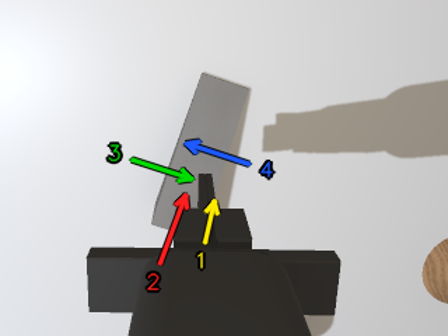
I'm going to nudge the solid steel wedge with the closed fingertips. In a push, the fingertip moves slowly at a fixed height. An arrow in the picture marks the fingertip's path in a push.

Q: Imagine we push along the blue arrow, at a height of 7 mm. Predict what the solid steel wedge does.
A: It slides, and turns counterclockwise by about 35° (seen from above).
